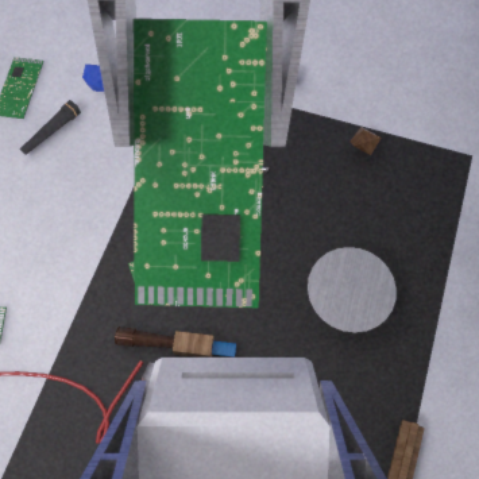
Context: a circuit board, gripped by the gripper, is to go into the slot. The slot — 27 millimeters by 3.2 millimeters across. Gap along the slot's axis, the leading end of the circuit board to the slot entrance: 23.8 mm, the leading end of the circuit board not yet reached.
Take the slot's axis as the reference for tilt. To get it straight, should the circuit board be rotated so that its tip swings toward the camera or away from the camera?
Away from the camera
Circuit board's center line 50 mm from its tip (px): (199, 56)
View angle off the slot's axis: 63°
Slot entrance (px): (238, 375)
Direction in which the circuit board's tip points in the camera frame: [-0.02, 0.99, 0.17]
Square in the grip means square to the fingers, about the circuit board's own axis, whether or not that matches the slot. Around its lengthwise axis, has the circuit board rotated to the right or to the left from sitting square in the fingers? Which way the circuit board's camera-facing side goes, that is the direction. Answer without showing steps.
Left
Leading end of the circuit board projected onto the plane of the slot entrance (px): (198, 410)
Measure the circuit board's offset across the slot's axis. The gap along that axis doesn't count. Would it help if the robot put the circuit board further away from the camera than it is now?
Yes
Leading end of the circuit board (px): (196, 305)
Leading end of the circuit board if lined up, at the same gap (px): (238, 280)
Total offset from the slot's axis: 18 mm
